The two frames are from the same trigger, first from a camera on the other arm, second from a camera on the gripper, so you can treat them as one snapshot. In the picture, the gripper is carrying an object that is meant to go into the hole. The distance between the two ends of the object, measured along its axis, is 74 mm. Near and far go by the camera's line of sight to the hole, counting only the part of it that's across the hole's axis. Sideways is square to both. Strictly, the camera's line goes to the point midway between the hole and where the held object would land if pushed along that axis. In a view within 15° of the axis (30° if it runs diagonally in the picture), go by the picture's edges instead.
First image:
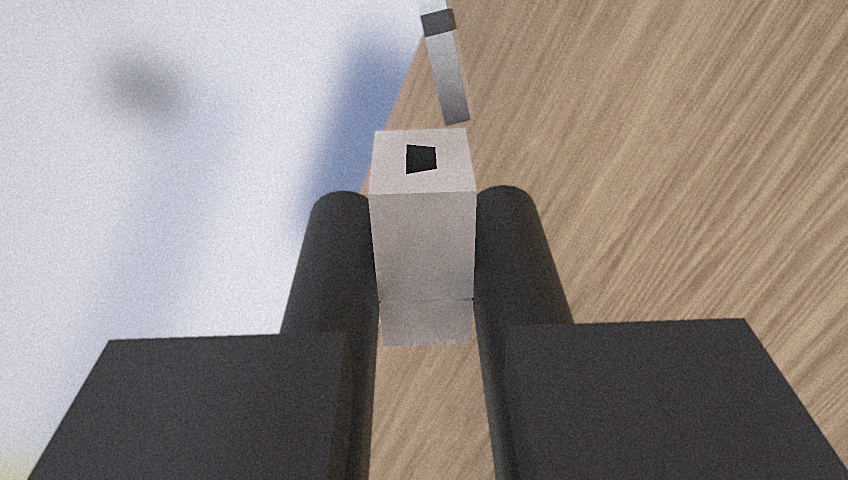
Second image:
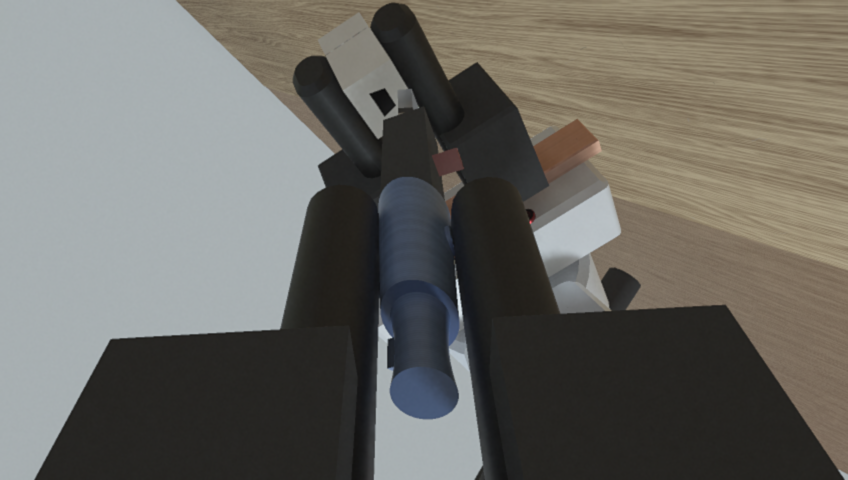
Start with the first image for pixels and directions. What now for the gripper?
Swing the object's rear end 12° to the right and 16° toward the viewer, pivoting on its leading end. Turn it 9° anticlockwise, as seen from its rear end. Shift the object 4.6 mm to the left. Then push it straight in.
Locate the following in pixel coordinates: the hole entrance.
(421, 158)
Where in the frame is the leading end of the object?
(460, 118)
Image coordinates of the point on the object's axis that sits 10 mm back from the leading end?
(440, 27)
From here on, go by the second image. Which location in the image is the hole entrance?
(383, 101)
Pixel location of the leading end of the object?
(409, 100)
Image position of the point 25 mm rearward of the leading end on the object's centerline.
(412, 159)
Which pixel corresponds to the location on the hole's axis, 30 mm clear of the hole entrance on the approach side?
(433, 186)
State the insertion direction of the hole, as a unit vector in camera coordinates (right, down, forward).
[-0.35, -0.67, 0.66]
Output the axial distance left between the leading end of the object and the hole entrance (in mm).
4.8 mm
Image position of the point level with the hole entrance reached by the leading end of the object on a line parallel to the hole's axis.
(401, 89)
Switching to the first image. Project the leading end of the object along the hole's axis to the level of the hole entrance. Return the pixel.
(460, 156)
